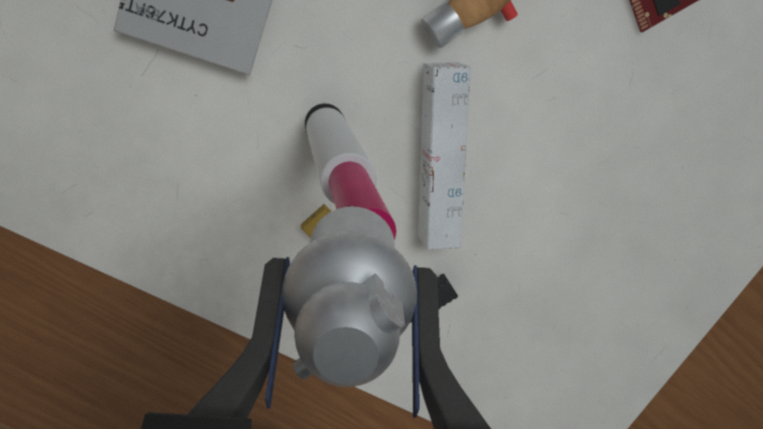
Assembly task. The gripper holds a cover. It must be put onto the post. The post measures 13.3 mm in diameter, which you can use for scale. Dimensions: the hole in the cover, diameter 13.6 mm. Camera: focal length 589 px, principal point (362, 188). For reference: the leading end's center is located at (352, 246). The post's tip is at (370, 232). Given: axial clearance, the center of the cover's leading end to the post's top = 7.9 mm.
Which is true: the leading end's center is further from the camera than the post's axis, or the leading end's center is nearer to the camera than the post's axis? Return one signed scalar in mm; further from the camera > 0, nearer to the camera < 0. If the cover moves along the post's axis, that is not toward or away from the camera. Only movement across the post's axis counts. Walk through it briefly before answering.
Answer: Leading end at (352, 246), post at (370, 232)
Gap along the axis ≈ 7.9 mm
Pushed straight on, it lands at (348, 233)
Its miss has a component of 7.2 px nearer to the camera
Scale that way ≈ 3.62 px/mm
Offset = 7.2 / 3.62 = 2.0 mm
=> -2.0

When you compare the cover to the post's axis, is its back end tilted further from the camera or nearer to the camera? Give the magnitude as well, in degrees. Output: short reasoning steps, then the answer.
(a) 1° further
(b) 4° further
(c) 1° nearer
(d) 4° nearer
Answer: Leading end at (352, 246)
30 mm back along its center line: (348, 306)
If it were straight, that would be at (372, 308)
The difference has a component of 9.4 px nearer to the camera
At about 4.57 px/mm, that's 9.4 / 4.57 = 2.1 mm
Its back end leans asin(2.1 / 30) = 4° that way, so its leading end points further from the camera
=> d

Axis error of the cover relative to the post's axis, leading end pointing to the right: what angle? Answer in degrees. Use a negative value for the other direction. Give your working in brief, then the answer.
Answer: Leading end at (352, 246)
30 mm back along its center line: (348, 306)
If it were straight, that would be at (372, 308)
The difference has a component of 21.7 px to the left
At about 5.24 px/mm, that's 21.7 / 5.24 = 4.1 mm
Its back end leans asin(4.1 / 30) = 8° that way, so its leading end points to the right
=> +8

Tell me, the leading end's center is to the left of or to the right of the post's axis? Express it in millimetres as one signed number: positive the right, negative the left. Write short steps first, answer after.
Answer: Leading end at (352, 246), post at (370, 232)
Gap along the axis ≈ 7.9 mm
Pushed straight on, it lands at (348, 233)
Its miss has a component of 21.4 px to the left
Scale that way ≈ 3.96 px/mm
Offset = 21.4 / 3.96 = 5.4 mm
=> -5.4
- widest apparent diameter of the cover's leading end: 84 px
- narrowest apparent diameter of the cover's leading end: 78 px
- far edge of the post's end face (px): (378, 254)
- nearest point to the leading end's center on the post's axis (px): (376, 245)
